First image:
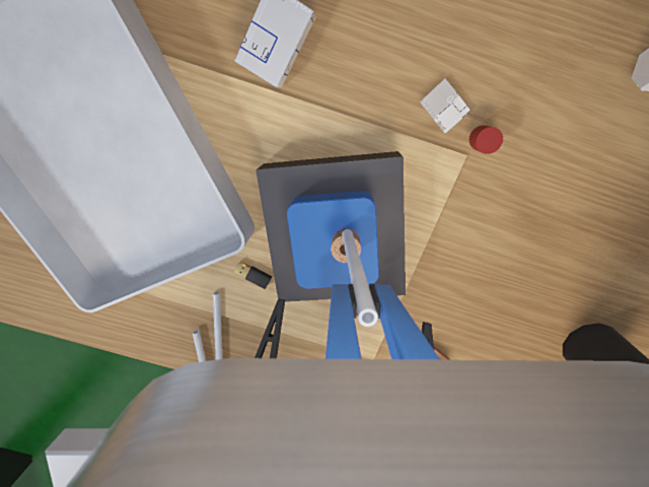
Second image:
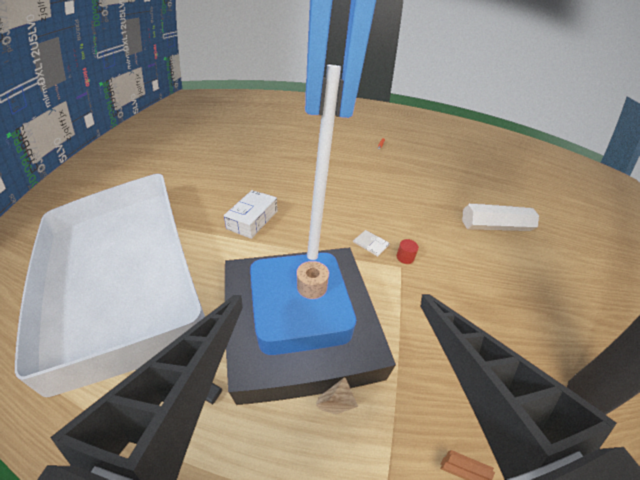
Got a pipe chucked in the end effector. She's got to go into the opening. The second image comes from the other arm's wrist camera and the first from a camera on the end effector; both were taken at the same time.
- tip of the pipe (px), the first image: [347, 234]
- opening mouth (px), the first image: [345, 249]
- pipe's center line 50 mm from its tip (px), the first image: [352, 255]
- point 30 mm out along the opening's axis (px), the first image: [345, 267]
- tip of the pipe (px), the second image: [312, 256]
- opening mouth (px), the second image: [312, 272]
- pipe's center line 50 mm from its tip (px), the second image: [319, 191]
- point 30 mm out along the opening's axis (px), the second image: [314, 239]
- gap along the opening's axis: 3 mm
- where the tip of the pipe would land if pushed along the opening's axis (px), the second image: [312, 259]
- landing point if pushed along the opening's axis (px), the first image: [347, 232]
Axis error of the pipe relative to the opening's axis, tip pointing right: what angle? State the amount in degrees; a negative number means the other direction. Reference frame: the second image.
-2.5
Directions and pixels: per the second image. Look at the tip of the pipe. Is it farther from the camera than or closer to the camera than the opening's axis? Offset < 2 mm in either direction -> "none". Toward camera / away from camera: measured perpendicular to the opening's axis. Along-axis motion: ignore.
farther
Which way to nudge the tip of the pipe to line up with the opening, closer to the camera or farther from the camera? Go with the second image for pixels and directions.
closer
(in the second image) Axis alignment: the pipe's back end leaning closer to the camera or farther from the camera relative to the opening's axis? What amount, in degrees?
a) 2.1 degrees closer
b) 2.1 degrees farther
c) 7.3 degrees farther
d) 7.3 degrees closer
c
